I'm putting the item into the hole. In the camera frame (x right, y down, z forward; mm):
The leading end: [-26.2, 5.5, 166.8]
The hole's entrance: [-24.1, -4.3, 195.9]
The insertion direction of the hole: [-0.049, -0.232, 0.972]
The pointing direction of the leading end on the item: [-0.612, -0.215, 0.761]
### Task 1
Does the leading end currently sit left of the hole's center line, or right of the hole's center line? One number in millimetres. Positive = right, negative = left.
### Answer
-3.5
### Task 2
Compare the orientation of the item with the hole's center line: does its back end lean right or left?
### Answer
right
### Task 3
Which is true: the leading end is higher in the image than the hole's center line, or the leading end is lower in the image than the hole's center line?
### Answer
lower
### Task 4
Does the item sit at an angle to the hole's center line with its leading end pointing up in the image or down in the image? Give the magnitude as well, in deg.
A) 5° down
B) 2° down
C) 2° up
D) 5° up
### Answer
C
